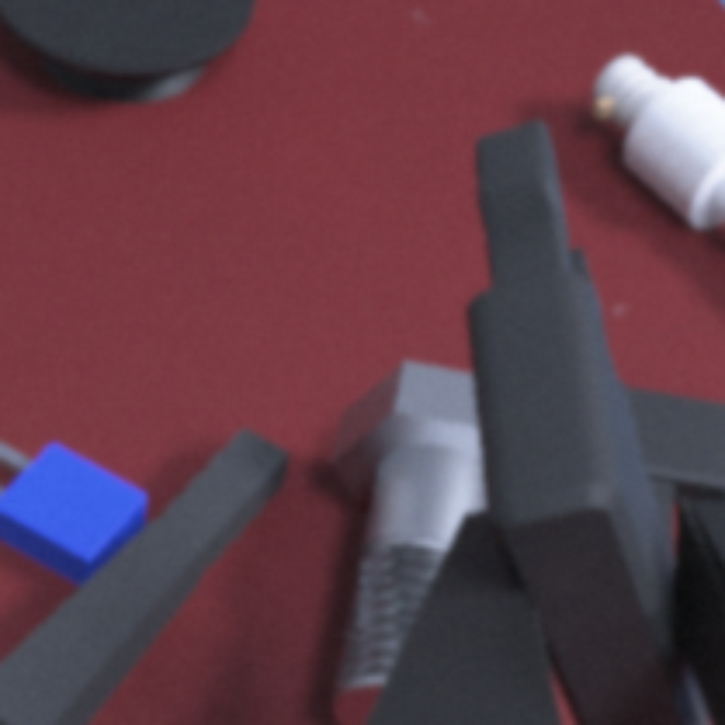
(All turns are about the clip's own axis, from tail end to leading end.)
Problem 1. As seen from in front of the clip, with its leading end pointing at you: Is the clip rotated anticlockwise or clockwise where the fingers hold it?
Clockwise

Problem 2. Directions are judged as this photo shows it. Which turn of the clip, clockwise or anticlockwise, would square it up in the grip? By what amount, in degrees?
17° clockwise

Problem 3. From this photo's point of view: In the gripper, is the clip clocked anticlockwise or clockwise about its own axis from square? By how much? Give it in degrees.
17° anticlockwise
